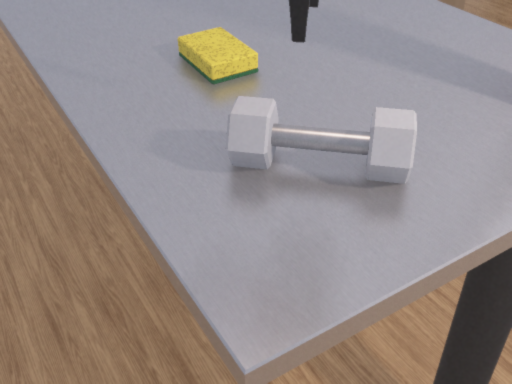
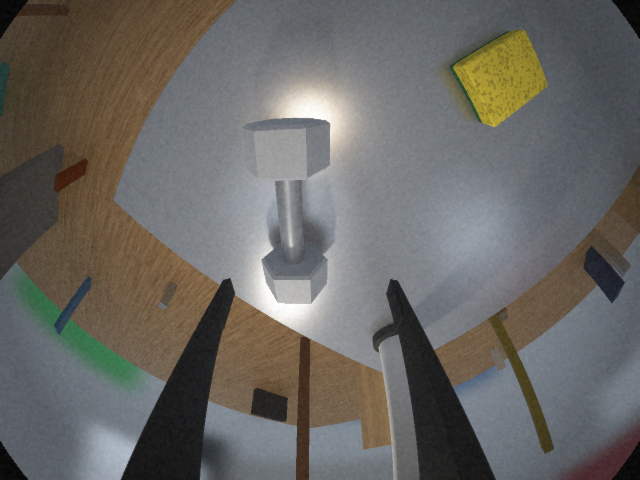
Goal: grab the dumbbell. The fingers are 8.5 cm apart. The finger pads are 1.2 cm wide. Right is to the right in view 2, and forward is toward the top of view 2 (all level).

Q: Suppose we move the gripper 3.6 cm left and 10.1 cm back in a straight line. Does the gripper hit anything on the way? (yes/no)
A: no
